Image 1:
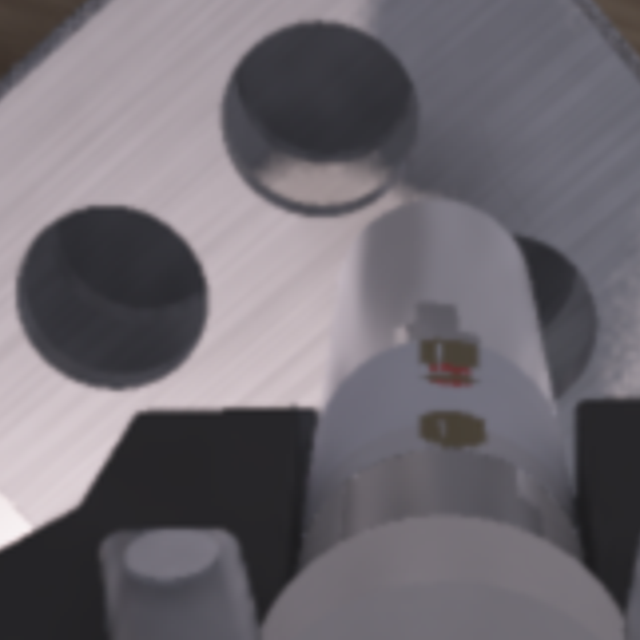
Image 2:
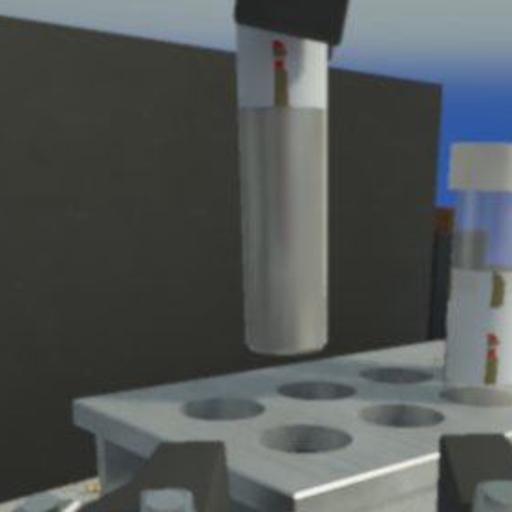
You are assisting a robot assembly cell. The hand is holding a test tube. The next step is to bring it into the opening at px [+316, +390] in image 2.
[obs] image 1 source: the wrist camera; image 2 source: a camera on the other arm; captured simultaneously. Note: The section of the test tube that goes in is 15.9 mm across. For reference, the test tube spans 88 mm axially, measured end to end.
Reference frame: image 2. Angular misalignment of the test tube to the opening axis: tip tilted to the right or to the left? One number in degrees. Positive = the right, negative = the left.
+1.4
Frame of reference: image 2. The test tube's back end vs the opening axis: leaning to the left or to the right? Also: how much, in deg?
1.4° left
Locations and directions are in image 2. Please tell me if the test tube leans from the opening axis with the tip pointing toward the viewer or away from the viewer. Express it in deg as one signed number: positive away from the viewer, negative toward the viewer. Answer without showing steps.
+0.9
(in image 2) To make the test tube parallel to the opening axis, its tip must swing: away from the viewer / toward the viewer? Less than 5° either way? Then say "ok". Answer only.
ok
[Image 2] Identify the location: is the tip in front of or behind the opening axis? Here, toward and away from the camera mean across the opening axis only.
in front
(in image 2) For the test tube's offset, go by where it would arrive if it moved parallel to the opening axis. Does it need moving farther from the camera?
Yes.
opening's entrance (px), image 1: (502, 327)
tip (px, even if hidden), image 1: (433, 290)
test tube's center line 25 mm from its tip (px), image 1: (436, 375)
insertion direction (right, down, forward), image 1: [-0.02, -0.36, 0.93]
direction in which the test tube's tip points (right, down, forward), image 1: [0.00, -0.34, 0.94]
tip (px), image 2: (286, 346)
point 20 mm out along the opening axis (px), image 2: (318, 294)
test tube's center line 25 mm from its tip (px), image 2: (284, 216)
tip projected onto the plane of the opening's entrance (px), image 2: (285, 397)
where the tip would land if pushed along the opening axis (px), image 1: (431, 258)
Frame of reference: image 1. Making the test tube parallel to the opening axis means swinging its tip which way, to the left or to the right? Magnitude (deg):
0.7° left
